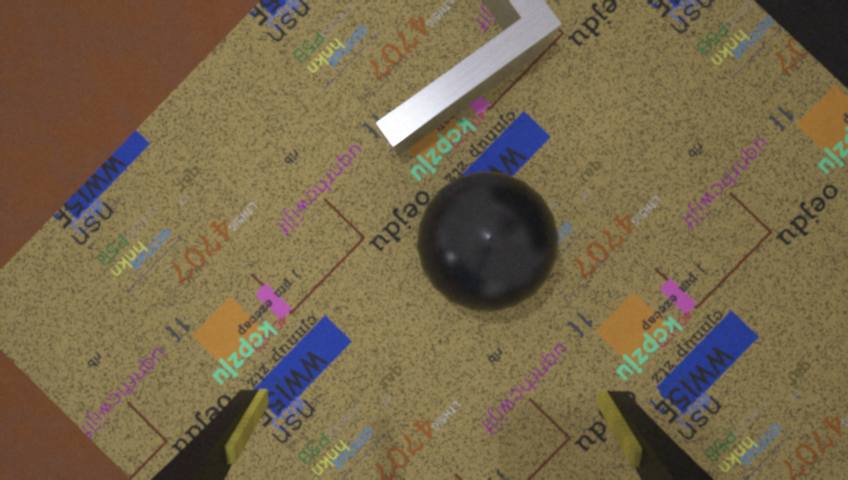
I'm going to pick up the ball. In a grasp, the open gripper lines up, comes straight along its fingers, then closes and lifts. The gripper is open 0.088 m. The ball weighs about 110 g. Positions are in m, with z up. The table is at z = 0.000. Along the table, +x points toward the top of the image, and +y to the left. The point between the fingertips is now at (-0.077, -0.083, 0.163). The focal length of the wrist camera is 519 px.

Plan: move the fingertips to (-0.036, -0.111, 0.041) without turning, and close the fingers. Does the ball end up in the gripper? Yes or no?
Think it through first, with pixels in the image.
Open fingertips: (400, 244) and (576, 244)
Their height above the table: 0.041 m
Way in: clear.
The fingers overlap it by 0.030 m from their tips.
Width at the pads: 0.069 m
Once gripped, the pads press on it about 10° from head-on.
Weight: about 110 g
Center of mass: (486, 241)
The pads can hold that.
Answer: Yes

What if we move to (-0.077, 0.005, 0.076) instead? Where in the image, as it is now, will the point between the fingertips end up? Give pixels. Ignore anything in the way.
(230, 337)

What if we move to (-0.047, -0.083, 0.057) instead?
(431, 266)
